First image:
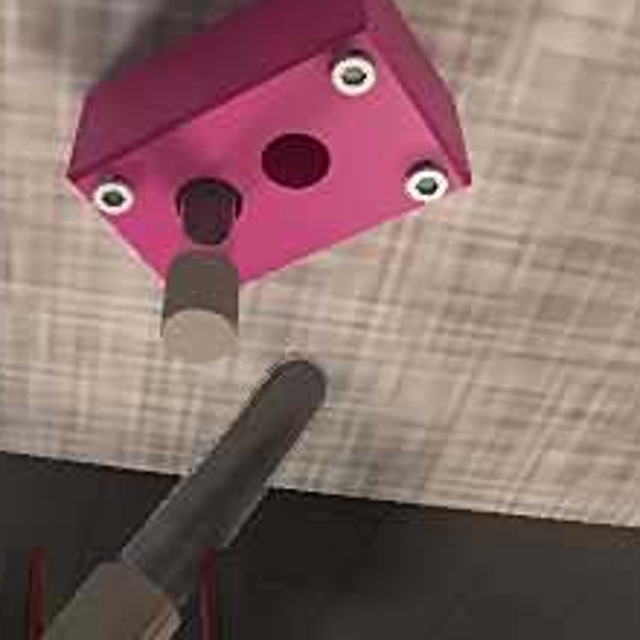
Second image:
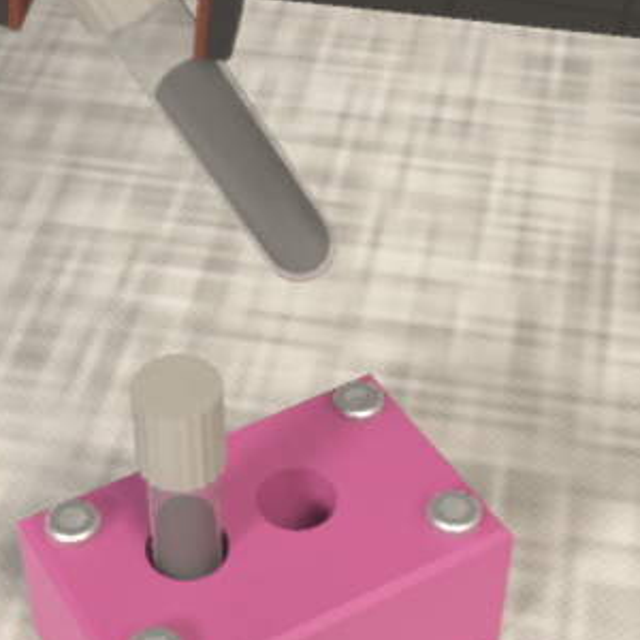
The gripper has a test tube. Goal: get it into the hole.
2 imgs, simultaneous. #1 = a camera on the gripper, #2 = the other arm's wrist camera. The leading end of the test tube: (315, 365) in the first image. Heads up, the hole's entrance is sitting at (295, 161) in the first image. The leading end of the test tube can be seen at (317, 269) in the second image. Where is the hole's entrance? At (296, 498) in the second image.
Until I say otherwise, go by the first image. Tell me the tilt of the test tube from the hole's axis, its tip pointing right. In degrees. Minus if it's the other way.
29
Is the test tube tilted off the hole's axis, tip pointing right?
Yes
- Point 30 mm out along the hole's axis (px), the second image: (297, 326)
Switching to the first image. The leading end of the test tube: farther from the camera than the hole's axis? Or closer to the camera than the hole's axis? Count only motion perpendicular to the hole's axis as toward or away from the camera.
Farther
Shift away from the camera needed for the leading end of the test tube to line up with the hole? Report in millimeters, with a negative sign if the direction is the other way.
-1
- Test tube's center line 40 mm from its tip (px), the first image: (129, 607)
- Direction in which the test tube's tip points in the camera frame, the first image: [0.57, -0.62, 0.54]
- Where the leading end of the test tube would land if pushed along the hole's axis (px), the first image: (310, 167)
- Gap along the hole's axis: 40 mm
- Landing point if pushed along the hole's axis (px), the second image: (313, 505)
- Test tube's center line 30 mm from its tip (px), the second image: (174, 63)
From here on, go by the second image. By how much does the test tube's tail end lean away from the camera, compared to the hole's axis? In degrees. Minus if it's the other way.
1
